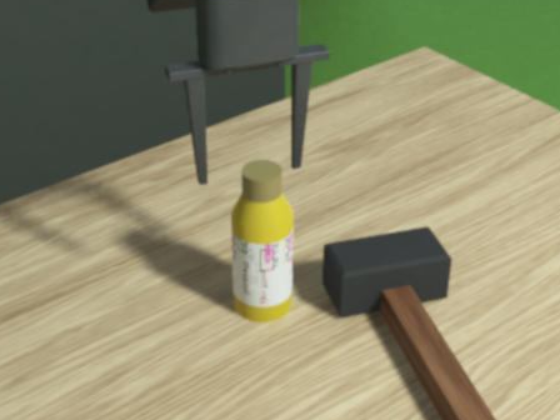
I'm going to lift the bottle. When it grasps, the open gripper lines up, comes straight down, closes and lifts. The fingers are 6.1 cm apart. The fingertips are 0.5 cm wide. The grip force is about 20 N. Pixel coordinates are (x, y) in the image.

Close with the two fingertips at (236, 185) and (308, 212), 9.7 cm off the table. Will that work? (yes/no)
yes
